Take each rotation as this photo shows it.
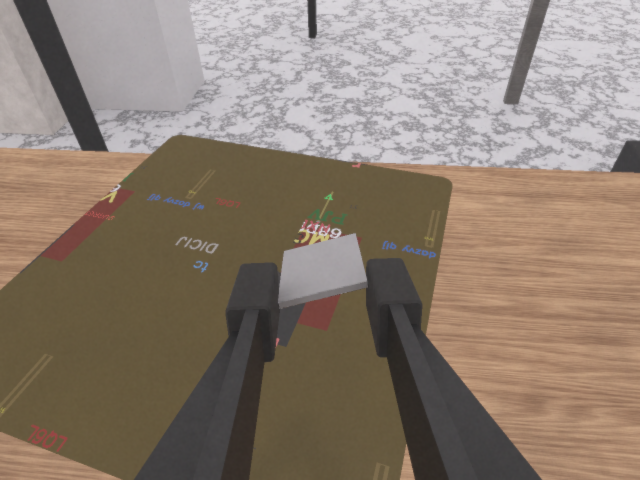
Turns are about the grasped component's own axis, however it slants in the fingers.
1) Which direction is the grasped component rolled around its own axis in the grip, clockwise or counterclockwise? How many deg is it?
counterclockwise, 13.2 deg

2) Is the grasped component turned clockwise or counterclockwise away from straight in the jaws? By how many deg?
counterclockwise, 13.2 deg

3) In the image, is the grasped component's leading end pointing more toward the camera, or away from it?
away
